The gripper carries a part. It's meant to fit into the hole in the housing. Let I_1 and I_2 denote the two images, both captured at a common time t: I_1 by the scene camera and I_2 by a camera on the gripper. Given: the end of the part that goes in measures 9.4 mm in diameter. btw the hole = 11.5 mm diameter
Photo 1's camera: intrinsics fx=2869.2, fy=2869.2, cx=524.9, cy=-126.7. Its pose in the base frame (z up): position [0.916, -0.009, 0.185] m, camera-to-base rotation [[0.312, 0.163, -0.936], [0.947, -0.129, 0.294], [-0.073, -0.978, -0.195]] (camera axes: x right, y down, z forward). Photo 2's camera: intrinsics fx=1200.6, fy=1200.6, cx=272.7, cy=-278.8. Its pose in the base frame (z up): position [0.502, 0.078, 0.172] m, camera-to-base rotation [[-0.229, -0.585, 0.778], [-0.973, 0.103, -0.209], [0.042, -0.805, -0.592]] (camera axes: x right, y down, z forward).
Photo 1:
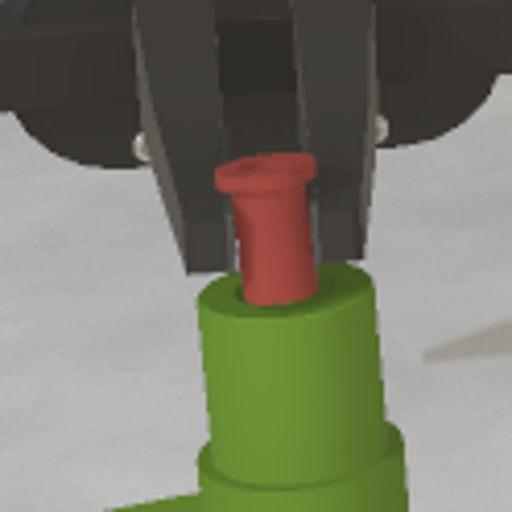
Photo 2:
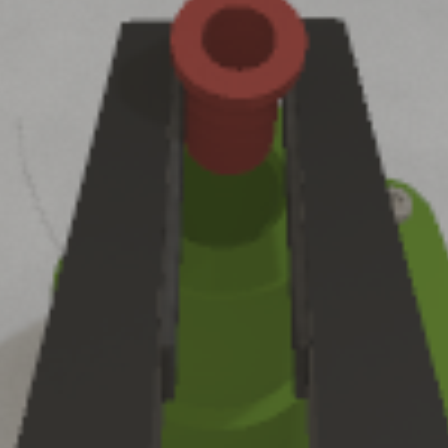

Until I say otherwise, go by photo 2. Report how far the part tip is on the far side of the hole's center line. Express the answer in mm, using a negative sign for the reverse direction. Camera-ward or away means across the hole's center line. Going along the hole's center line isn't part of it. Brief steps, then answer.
Photo 2: leading end at (228, 131), hole at (222, 185)
Photo 1: leading end at (281, 294), hole at (285, 288)
Let g be the gap along the axis, d the offset away from photo 2's camera, and s the offset to the right in photo 2
s ≈ 0.4 mm
In photo 2 it looks 5.2 mm out along the axis: 0.54 g + 0.84 d = 5.2
In photo 1 it looks -0.7 mm out along the axis: 0.95 g - 0.33 d + 0.01 s = -0.7
Solving: g = 1.2 mm, d = 5.4 mm
Answer: 5.4

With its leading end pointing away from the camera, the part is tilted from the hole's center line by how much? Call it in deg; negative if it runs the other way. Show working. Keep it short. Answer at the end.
Leading end at (228, 131)
10 mm back along its center line: (234, 77)
If it were straight, that would be at (230, 70)
The difference has a component of 7.3 px closer to the camera
At about 8.48 px/mm, that's 7.3 / 8.48 = 0.9 mm
Its tail end leans asin(0.9 / 10) = 5° that way, so its leading end points farther from the camera
Answer: 5
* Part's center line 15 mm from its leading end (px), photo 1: (266, 178)
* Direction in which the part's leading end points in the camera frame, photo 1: [0.12, 0.99, 0.11]
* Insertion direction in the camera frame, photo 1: [0.07, 0.98, 0.19]
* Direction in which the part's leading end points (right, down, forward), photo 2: [-0.08, 0.75, 0.66]
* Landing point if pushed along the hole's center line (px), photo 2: (228, 138)
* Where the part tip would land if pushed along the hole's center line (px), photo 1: (282, 302)
